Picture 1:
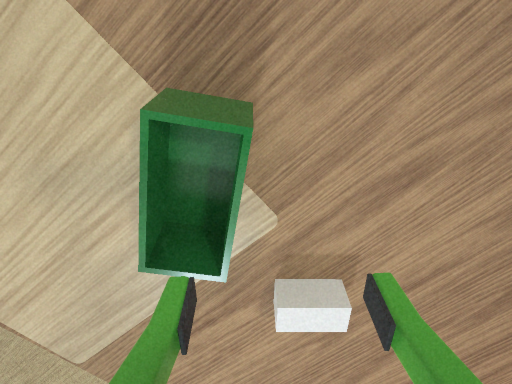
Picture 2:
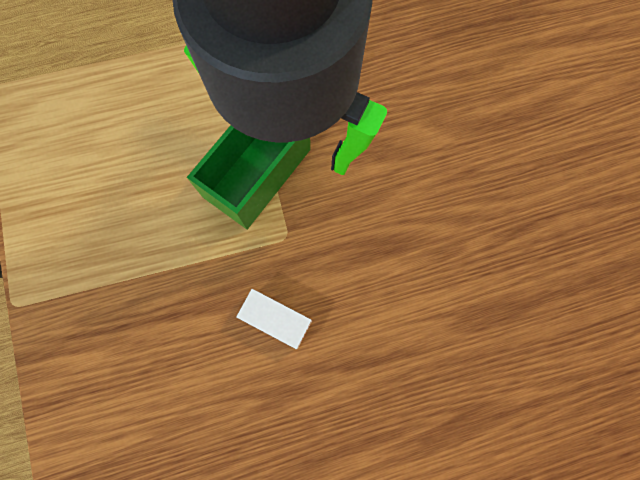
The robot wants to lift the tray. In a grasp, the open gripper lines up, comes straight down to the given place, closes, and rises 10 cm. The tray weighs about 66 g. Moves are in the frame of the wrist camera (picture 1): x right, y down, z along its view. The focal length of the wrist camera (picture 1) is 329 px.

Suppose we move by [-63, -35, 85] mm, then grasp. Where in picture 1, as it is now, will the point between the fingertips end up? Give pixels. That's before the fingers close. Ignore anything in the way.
[173, 193]

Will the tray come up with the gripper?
No

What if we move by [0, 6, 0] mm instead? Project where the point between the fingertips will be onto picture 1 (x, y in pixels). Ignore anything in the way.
[280, 303]

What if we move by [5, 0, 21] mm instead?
[289, 273]
